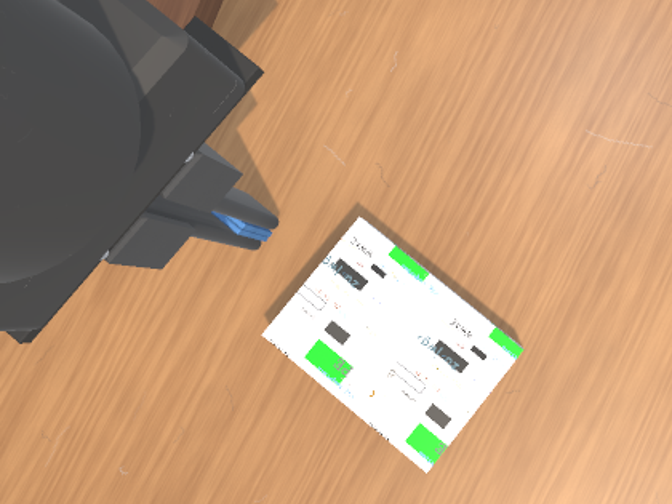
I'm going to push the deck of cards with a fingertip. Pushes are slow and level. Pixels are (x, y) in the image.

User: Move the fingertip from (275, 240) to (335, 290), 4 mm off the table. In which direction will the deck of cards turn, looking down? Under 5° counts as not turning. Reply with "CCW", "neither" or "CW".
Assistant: neither
